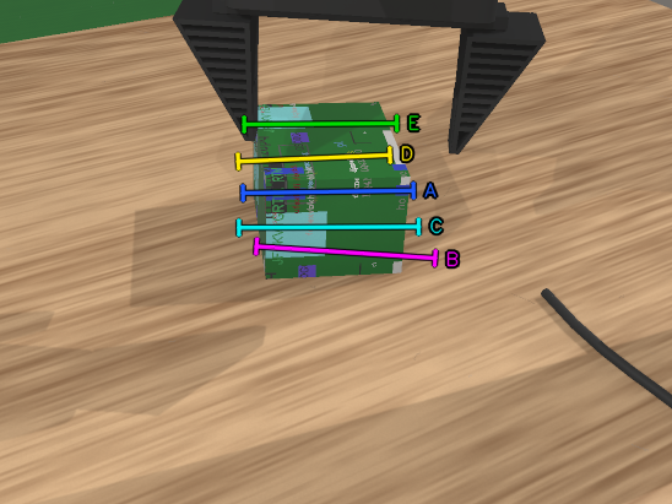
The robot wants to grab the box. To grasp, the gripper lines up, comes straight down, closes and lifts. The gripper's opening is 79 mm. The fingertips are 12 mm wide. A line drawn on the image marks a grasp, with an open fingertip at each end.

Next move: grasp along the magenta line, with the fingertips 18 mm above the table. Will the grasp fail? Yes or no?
Yes
